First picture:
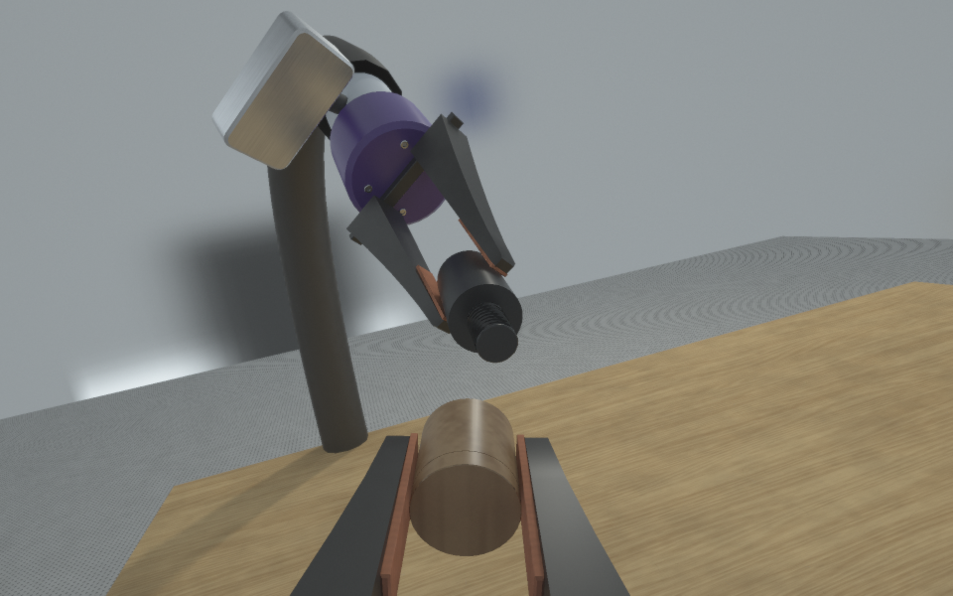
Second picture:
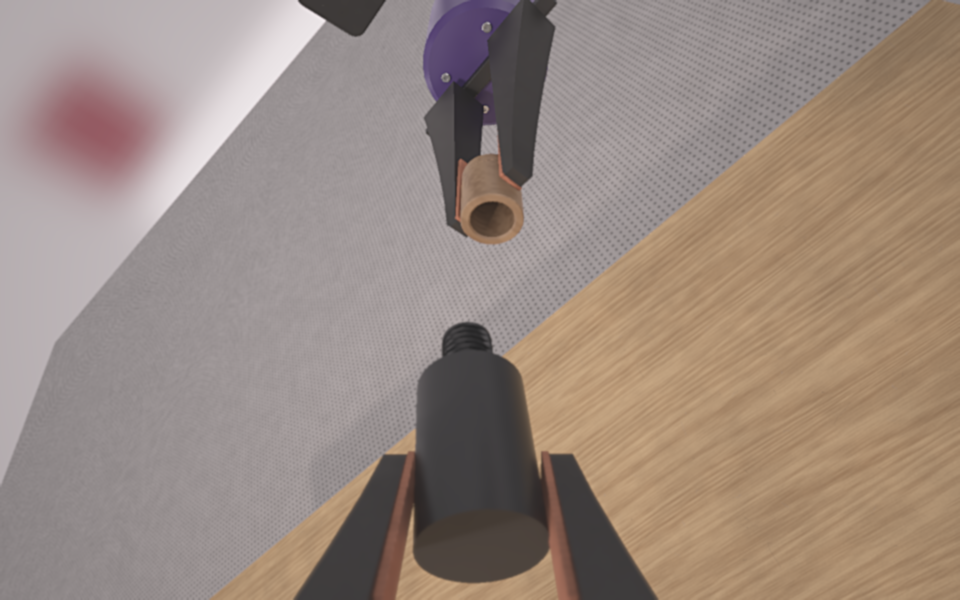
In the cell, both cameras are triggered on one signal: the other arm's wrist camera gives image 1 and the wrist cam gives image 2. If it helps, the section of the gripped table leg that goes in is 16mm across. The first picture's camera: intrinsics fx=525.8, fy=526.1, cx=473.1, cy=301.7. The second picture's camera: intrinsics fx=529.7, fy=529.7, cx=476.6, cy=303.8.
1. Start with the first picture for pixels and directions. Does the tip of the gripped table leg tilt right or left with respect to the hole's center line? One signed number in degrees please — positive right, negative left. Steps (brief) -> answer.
Tip at [497, 344]
50 mm back along its center line: [473, 293]
If it were straight, that would be at [493, 299]
The difference has a component of 19.6 px left
At about 2.25 px/mm, that's 19.6 / 2.25 = 8.7 mm
Its back end leans asin(8.7 / 50) = 10° that way, so its tip points right
Answer: 10
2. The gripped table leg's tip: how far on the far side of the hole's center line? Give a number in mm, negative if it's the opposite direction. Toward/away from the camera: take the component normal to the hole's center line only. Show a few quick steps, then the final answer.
The first picture: tip at [497, 344], hole at [467, 438]
The second picture: tip at [466, 340], hole at [492, 220]
Let g be the gap along the axis, d the offset away from the first picture's camera, and s the offset to the right in the first picture
s ≈ 9.7 mm
In the first picture it looks 32.7 mm out along the axis: 0.55 g - 0.83 d + 0.05 s = 32.7
In the second picture it looks 36.5 mm out along the axis: 0.61 g + 0.56 d + 0.56 s = 36.5
Solving: g = 53.8 mm, d = -3.1 mm
Answer: -3.1
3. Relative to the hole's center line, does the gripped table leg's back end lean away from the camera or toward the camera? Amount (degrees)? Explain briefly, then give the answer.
Tip at [497, 344]
50 mm back along its center line: [473, 293]
If it were straight, that would be at [493, 299]
The difference has a component of 7.4 px toward the camera
At about 2.14 px/mm, that's 7.4 / 2.14 = 3.5 mm
Its back end leans asin(3.5 / 50) = 4° that way, so its tip points away from the camera
Answer: Toward, 4°
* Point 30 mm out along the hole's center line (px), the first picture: [469, 384]
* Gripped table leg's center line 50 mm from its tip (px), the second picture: [476, 476]
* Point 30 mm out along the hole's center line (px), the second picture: [493, 275]
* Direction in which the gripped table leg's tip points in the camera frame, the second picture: [-0.06, -0.59, 0.80]
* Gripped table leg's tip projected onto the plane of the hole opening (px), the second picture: [468, 231]
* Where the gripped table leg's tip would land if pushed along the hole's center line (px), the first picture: [504, 427]
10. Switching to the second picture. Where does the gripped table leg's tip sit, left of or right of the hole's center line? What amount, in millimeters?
Left, 8.8 mm
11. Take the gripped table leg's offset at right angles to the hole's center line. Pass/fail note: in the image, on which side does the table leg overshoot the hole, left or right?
Left
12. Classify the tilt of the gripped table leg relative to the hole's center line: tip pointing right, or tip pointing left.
Left
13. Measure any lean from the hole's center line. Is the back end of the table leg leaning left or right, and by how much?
Right, 4°
